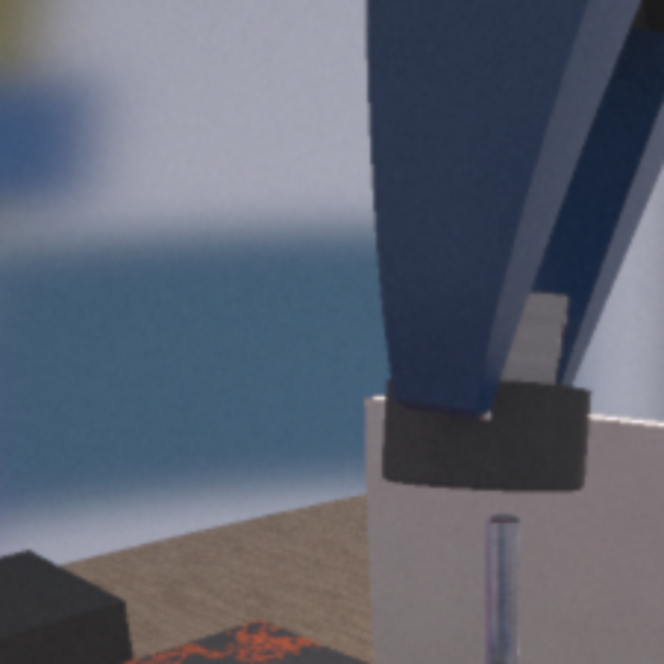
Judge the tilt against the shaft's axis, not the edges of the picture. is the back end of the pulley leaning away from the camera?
yes

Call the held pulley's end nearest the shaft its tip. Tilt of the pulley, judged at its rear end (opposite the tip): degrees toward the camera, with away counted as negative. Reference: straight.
-5°

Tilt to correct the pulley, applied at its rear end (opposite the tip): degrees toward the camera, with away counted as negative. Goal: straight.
5°

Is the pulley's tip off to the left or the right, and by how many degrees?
The left, 2°

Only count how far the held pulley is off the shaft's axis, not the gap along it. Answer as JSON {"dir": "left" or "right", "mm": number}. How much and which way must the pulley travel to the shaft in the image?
{"dir": "right", "mm": 3.9}

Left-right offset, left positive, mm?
3.9 mm

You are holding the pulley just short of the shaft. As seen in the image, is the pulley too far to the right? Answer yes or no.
No
